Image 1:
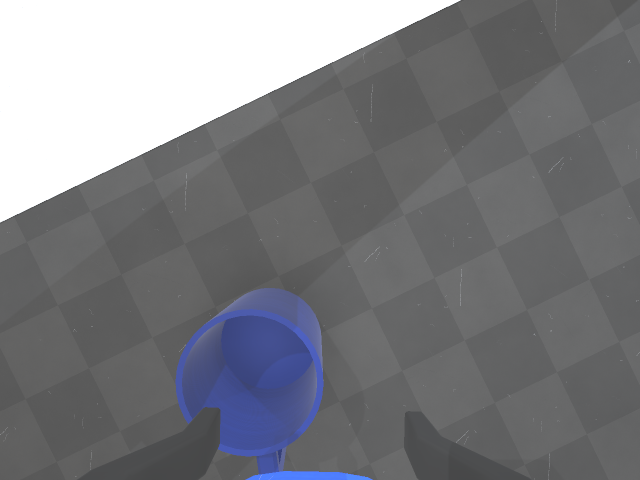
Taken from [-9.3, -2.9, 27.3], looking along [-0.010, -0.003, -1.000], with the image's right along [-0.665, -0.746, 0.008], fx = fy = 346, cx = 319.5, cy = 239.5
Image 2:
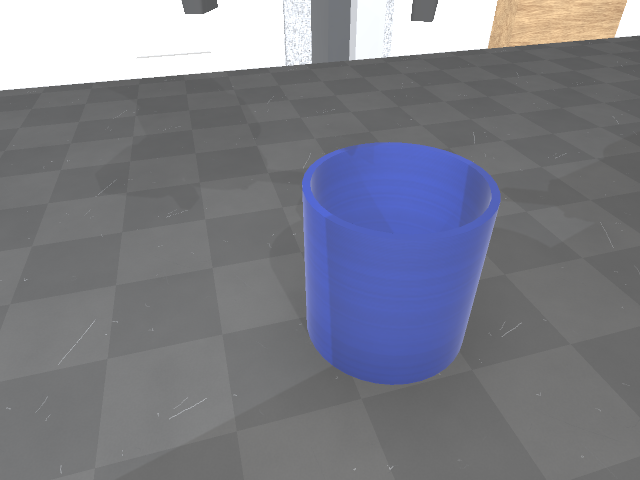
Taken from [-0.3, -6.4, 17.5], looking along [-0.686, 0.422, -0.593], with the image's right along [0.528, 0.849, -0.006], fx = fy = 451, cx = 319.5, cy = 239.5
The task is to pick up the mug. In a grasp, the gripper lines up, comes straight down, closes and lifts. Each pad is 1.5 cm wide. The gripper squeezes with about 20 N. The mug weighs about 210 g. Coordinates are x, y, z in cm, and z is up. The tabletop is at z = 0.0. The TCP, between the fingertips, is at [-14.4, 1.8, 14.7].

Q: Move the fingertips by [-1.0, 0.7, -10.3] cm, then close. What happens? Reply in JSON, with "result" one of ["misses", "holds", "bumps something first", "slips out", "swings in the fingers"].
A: {"result": "holds"}

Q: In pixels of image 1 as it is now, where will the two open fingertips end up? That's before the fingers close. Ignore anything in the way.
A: [266, 360] and [367, 362]

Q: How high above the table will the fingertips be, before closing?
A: 4.4 cm

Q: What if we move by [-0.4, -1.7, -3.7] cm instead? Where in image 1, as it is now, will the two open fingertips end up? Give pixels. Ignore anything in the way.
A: [275, 366] and [418, 369]

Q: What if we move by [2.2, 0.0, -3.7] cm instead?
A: [211, 349] and [353, 352]

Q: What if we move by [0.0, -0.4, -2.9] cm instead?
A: [245, 385] and [394, 388]

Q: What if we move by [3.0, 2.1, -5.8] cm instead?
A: [184, 351] and [310, 354]

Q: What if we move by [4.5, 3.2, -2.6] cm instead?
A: [112, 366] and [266, 369]

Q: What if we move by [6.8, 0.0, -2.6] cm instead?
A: [132, 278] and [285, 282]

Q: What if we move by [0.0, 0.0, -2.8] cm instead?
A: [237, 393] and [388, 396]

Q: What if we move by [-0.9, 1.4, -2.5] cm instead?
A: [225, 432] and [378, 435]
